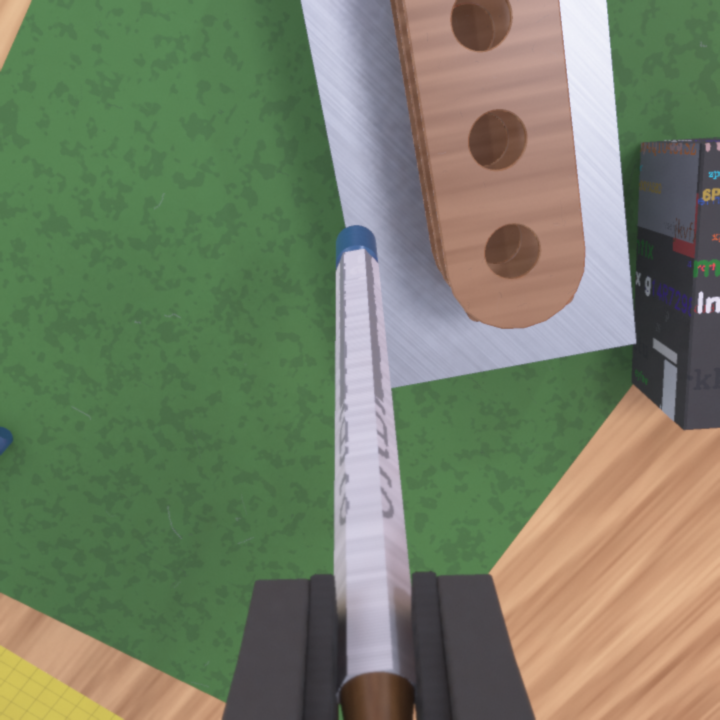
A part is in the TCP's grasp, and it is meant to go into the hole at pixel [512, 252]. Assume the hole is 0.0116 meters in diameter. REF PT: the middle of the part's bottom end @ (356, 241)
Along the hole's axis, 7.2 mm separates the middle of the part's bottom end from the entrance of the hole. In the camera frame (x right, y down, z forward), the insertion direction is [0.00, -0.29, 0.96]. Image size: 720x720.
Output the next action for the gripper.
Swing the part's tail end 16.5 degrees toward the top of the picture, pivoting on its leading end. Move the part 33 mm to the right and 3 mm toward the bottom of the picture. Then guide it straight in.
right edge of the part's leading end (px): (371, 241)
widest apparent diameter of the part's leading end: 30 px
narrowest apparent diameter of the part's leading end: 27 px
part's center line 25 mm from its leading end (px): (358, 302)
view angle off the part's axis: 24.3 degrees
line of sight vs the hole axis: 14.4 degrees
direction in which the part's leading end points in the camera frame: [-0.02, -0.55, 0.83]
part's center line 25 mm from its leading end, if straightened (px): (355, 262)
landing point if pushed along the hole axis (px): (356, 237)
